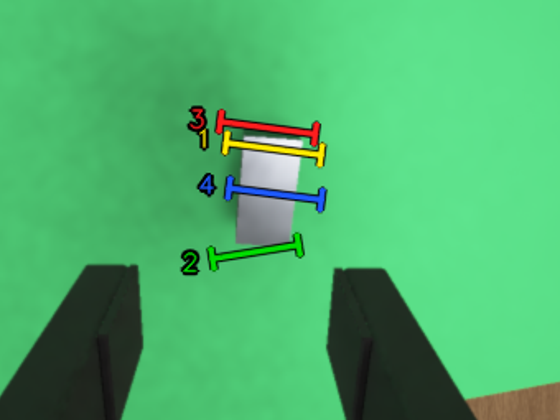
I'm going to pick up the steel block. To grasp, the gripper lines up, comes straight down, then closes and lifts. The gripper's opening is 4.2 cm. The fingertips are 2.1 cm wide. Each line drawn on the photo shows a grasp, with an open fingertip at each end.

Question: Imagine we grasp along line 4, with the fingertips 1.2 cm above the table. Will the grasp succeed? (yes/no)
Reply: yes
